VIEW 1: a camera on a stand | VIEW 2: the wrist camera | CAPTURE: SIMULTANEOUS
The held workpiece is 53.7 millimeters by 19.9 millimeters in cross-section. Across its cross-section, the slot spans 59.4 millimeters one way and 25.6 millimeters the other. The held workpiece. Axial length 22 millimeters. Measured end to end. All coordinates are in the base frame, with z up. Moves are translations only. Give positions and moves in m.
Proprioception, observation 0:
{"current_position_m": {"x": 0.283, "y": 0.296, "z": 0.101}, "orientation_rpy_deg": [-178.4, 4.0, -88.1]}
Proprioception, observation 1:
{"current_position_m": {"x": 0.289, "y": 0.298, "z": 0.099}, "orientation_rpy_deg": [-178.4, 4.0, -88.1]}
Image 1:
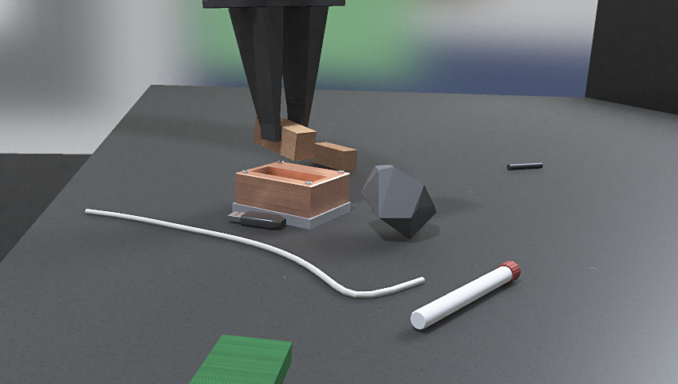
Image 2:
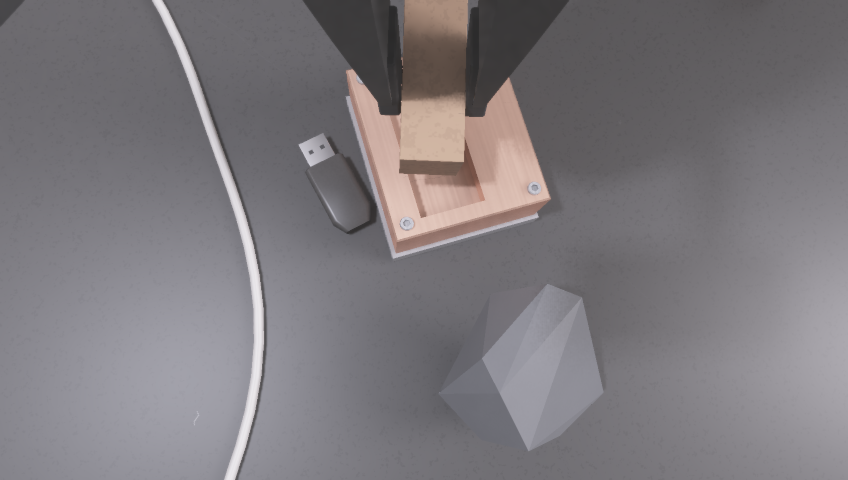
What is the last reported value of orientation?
[-178.4, 4.0, -88.1]
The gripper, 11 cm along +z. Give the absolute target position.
{"x": 0.289, "y": 0.298, "z": 0.209}
